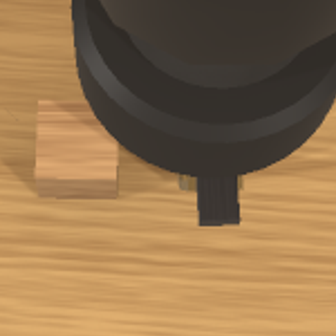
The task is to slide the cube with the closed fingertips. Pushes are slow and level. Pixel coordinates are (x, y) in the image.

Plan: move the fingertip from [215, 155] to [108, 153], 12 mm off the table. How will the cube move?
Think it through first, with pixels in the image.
In the image, it goes mostly left.
The center of mass is at [78, 150].
The push's line passes through the center of mass.
Pushing left, through the center of mass, slides it with almost no turn.
Answer: It slides along with almost no turn.
